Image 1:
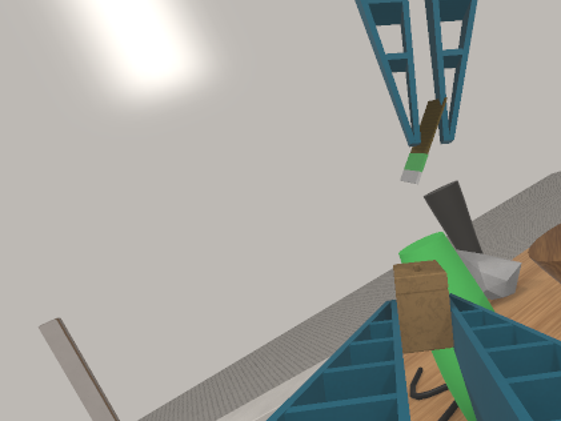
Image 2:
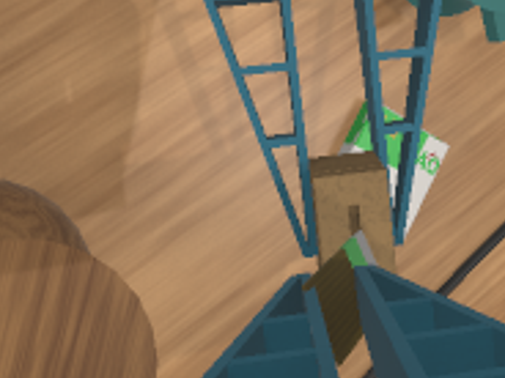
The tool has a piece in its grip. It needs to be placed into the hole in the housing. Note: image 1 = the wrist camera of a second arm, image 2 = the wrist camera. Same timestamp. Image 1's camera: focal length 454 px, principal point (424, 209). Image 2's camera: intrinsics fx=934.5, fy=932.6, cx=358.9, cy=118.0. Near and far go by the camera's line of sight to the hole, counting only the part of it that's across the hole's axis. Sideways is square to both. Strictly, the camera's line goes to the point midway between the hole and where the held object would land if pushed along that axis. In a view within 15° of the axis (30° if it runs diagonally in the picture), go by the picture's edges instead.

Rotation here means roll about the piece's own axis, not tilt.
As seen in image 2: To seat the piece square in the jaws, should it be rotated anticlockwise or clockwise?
Clockwise
